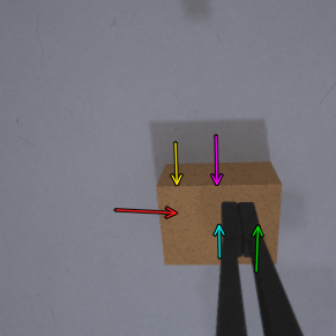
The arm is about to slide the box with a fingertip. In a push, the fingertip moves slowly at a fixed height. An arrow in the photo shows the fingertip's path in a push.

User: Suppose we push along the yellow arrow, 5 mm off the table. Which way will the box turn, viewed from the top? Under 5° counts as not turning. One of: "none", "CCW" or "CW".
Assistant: CCW
